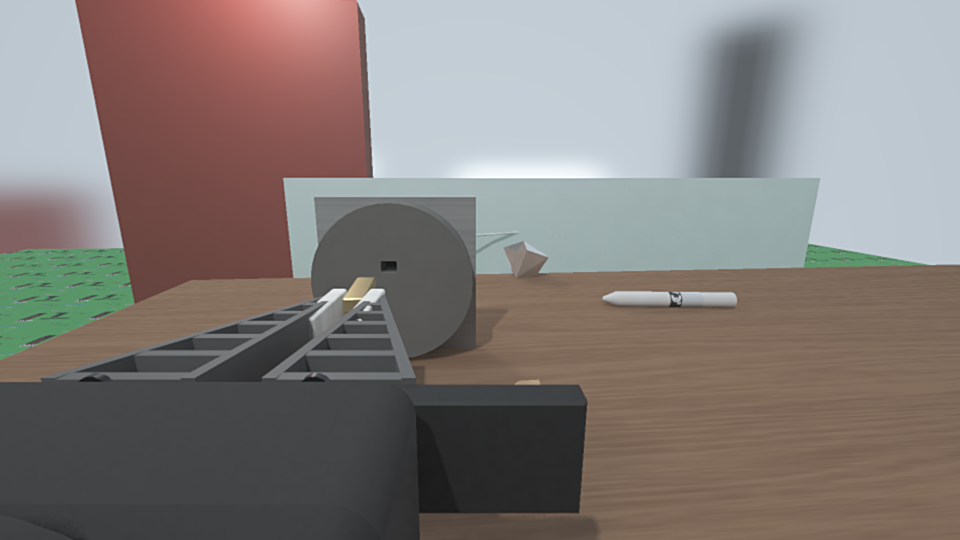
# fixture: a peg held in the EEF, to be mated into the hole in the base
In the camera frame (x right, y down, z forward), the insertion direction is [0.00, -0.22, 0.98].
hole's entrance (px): [388, 266]
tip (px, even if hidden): [366, 283]
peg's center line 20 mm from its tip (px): [358, 297]
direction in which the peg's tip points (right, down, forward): [-0.11, -0.21, 0.97]
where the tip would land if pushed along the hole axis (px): [388, 261]
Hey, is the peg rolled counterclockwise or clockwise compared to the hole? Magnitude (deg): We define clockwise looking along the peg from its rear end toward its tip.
0 deg
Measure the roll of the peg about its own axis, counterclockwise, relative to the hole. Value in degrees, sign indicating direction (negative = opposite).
0
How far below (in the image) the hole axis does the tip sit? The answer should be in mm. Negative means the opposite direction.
-3.1
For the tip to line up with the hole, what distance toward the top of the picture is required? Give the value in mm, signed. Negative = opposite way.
-3.1
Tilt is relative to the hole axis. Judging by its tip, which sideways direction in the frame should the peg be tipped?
Right
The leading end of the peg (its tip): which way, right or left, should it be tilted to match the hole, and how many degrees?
Right, 6°
